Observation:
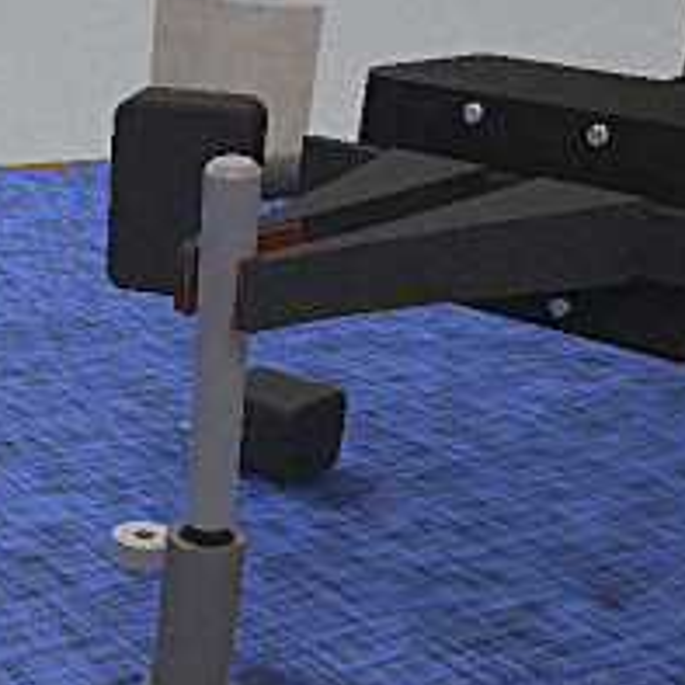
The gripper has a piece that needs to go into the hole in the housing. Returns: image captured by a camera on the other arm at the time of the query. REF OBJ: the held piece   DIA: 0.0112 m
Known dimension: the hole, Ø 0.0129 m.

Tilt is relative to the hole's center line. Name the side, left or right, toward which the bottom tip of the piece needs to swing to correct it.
left
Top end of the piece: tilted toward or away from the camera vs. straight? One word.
toward
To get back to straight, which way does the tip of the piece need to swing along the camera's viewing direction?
Toward the camera
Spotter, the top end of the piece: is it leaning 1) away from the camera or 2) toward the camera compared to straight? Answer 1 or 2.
2
